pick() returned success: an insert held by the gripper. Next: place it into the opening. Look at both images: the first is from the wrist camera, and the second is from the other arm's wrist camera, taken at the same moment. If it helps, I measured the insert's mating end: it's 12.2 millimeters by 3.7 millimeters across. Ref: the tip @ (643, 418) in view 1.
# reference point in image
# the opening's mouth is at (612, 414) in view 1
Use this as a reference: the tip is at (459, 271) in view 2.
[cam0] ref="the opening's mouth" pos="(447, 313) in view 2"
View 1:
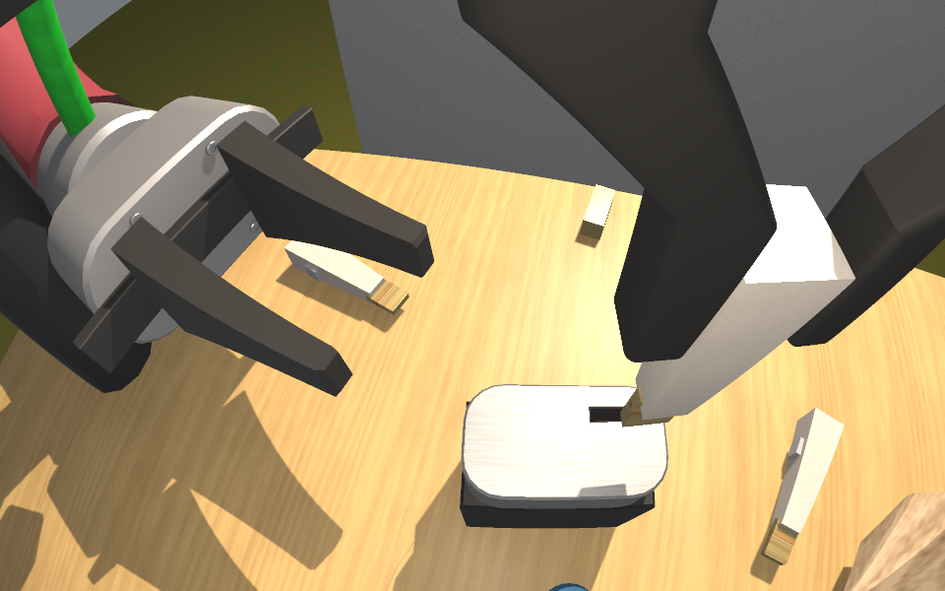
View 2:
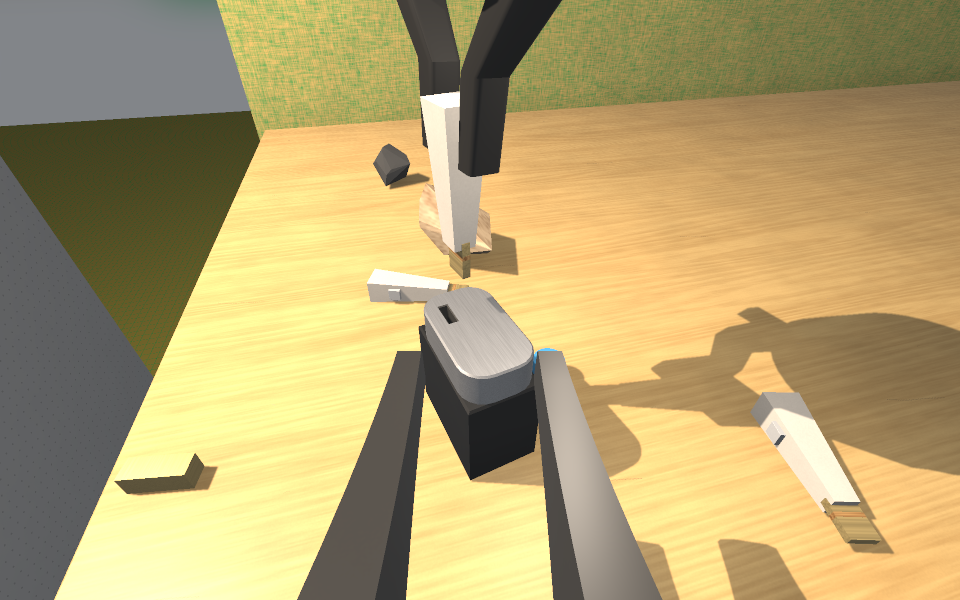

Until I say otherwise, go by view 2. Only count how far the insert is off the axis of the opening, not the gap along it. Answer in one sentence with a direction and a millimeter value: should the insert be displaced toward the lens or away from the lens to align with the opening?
It should be displaced 6 mm toward the lens.
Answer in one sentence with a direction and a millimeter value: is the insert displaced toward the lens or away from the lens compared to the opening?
It is displaced 6 mm away from the lens.
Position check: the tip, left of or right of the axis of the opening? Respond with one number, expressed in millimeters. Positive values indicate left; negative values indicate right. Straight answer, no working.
-6
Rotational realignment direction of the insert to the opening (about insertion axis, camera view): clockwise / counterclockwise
clockwise
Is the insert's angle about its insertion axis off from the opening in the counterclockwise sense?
Yes.
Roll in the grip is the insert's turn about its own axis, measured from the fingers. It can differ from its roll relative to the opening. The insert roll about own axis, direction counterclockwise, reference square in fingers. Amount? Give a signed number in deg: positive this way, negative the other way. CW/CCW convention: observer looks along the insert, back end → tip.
0
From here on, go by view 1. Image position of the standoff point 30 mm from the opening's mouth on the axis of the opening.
(641, 368)
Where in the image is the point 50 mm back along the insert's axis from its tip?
(728, 308)
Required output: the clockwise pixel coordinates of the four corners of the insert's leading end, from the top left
(620, 413), (664, 409), (666, 422), (622, 427)
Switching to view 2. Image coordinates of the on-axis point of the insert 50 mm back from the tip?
(455, 155)
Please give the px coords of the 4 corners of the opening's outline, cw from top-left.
(438, 307), (446, 304), (457, 320), (449, 323)
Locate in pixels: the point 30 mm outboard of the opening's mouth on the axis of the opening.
(444, 256)
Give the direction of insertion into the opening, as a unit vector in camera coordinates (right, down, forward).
[0.00, 0.79, 0.62]
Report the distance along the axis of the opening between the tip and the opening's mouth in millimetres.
18 mm
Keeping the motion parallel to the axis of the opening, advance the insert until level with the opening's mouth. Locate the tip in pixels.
(461, 304)
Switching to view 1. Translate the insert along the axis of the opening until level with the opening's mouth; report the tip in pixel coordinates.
(625, 440)
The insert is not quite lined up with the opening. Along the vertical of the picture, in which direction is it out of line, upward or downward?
Downward
